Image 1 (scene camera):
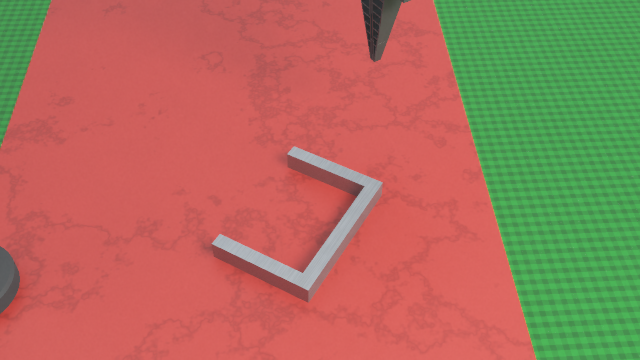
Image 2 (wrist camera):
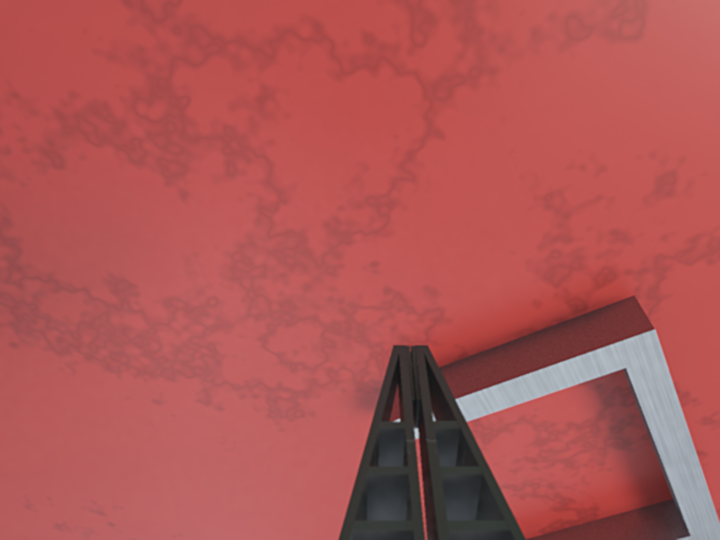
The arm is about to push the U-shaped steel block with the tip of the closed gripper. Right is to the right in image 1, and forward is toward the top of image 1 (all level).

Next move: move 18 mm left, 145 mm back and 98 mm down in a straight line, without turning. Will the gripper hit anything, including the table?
Yes
